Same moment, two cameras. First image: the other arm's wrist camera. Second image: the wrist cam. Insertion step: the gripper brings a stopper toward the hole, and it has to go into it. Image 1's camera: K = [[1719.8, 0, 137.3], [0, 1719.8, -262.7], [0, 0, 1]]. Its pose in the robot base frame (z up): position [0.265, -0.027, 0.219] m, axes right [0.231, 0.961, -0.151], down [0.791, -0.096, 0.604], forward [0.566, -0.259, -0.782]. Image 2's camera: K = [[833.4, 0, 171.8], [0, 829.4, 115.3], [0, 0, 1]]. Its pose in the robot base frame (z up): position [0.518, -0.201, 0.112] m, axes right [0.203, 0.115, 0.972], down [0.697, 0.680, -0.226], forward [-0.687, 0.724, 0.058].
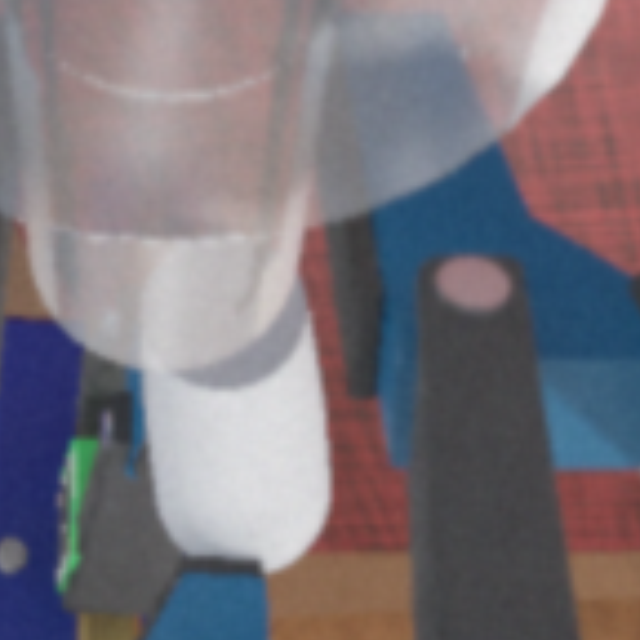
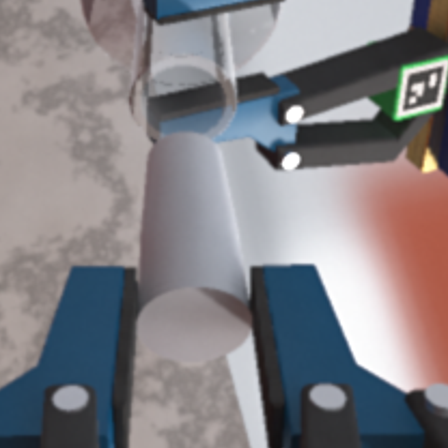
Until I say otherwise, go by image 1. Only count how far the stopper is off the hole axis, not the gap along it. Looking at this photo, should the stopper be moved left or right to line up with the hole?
It should be moved left.
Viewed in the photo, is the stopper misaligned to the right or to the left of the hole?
Right
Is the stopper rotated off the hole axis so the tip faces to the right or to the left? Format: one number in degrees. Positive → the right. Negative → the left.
-5
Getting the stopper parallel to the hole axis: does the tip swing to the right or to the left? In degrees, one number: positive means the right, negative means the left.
5
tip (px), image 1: (223, 309)
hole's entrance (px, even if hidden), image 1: (163, 240)
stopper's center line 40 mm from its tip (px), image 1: (240, 471)
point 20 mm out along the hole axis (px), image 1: (161, 333)
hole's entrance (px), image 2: (183, 102)
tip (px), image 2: (184, 161)
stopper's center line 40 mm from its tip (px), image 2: (193, 308)
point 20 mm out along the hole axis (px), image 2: (184, 153)
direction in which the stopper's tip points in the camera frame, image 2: [-0.03, -0.60, 0.80]
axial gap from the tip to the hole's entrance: 14.3 mm
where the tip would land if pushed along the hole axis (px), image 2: (183, 124)
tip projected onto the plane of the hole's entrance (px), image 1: (229, 241)
